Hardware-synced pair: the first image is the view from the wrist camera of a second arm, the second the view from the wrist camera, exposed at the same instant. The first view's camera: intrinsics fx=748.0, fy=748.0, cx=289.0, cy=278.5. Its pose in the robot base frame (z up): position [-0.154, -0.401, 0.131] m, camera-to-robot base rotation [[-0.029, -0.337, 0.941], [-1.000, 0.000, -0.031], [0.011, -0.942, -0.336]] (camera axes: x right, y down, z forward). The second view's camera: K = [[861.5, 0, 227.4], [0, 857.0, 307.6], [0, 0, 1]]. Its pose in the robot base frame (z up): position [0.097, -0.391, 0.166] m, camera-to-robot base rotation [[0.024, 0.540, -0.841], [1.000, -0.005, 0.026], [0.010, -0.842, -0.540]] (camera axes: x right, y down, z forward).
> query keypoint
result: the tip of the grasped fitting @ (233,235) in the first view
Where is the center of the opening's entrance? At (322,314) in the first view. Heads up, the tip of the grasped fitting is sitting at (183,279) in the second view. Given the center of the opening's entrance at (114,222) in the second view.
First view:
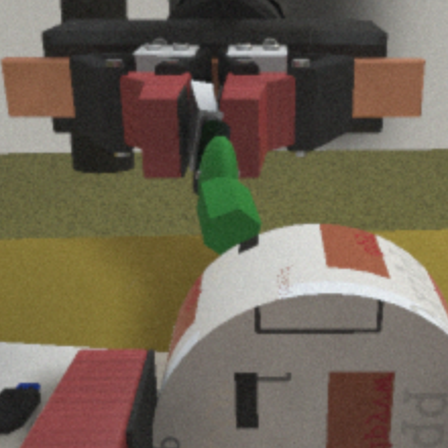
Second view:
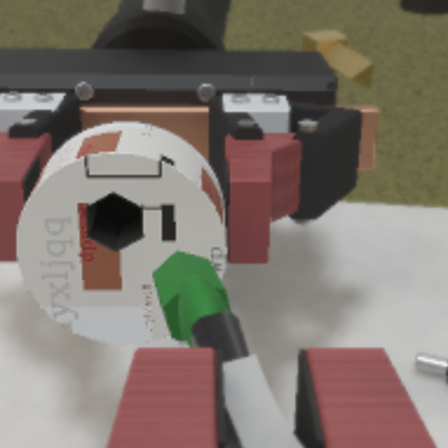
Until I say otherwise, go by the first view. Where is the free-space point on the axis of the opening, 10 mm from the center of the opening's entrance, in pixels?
(317,284)
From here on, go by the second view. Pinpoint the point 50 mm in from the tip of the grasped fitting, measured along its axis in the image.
(249,428)
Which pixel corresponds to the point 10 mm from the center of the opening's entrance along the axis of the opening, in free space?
(109,242)
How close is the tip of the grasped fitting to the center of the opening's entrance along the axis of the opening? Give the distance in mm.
28 mm
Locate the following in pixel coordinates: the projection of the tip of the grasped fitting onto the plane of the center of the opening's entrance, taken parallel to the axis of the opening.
(186,218)
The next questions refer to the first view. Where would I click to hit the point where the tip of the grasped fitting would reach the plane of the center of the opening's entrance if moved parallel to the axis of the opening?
(225,309)
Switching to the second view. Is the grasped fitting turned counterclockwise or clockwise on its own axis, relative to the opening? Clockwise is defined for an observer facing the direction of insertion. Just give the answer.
counterclockwise
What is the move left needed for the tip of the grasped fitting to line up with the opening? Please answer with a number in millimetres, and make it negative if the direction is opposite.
14
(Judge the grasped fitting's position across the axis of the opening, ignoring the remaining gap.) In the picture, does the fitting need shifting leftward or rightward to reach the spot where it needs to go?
It needs shifting leftward.
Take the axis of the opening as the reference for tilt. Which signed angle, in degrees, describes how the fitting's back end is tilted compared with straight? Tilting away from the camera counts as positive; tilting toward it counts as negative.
-7°
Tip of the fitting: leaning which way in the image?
Left
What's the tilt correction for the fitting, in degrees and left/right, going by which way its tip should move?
9° right
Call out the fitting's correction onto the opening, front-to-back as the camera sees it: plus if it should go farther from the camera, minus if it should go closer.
+3 mm
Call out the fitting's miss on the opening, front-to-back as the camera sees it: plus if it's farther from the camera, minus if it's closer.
-3 mm
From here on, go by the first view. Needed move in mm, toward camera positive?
-1 mm
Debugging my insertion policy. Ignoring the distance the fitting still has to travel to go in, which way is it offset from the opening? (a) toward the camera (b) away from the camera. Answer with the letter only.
a
